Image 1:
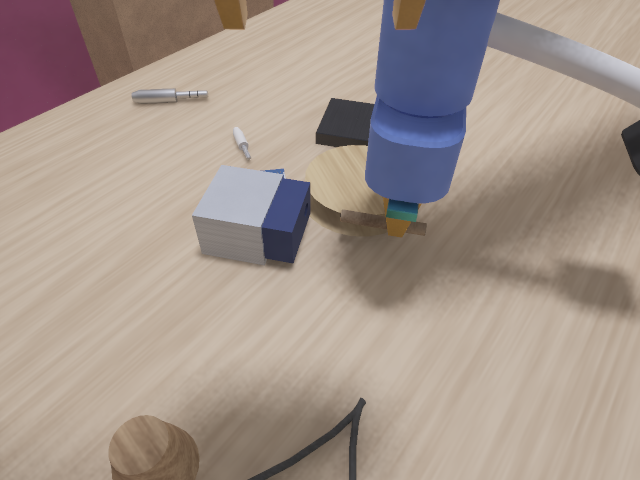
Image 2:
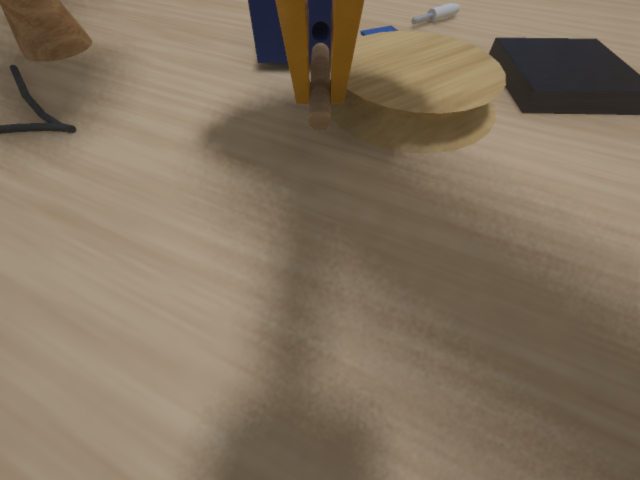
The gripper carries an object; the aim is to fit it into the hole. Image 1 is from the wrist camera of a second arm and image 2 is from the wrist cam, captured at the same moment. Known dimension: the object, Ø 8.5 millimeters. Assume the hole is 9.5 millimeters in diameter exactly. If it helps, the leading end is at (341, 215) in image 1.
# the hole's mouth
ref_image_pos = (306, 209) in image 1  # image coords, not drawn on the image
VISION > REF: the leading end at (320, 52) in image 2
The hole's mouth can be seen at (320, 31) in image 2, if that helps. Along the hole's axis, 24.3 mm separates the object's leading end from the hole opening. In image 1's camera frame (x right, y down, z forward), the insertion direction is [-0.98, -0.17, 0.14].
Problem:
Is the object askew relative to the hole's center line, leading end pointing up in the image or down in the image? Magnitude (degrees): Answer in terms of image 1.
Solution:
0°
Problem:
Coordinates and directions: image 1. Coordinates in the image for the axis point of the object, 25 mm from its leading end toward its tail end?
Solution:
(377, 221)
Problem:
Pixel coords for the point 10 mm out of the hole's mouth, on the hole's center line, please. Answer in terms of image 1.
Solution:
(320, 212)
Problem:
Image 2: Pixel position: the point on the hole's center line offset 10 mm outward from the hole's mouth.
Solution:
(320, 39)
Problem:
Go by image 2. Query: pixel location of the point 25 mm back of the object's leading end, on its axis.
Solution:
(320, 78)
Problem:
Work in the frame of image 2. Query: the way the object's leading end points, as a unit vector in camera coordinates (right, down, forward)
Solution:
[0.01, -0.81, 0.58]
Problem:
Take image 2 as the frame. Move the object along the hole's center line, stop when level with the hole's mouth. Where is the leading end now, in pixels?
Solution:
(320, 31)
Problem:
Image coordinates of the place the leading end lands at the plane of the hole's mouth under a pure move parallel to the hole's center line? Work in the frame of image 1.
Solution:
(306, 209)
